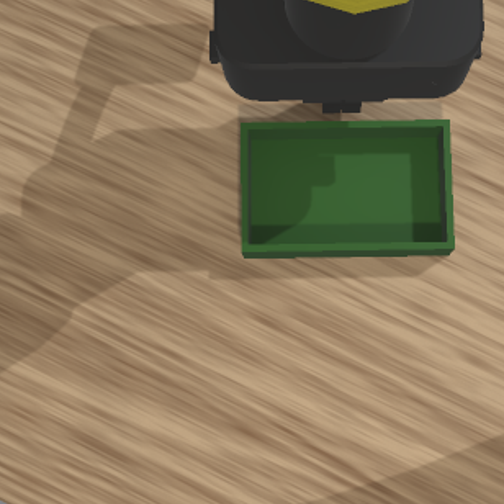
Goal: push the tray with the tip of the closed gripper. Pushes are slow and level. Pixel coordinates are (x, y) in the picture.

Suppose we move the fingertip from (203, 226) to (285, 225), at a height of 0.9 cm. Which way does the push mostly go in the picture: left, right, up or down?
right

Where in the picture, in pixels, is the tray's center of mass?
(345, 191)

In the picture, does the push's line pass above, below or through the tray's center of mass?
Below it

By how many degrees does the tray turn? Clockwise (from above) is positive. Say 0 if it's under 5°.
-6
